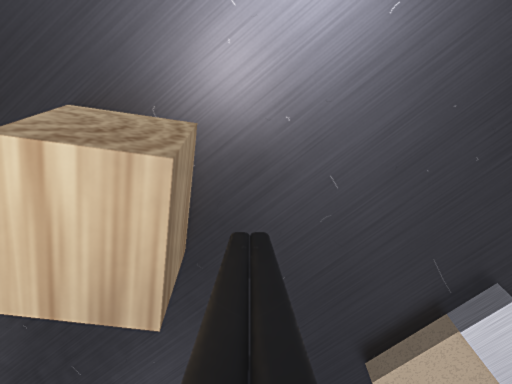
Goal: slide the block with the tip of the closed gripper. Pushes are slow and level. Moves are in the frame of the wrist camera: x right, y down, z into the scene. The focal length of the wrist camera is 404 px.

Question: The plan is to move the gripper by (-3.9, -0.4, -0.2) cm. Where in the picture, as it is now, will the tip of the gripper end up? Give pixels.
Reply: (127, 227)

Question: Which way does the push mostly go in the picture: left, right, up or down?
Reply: left

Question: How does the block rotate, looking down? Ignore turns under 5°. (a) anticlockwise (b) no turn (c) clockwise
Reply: b
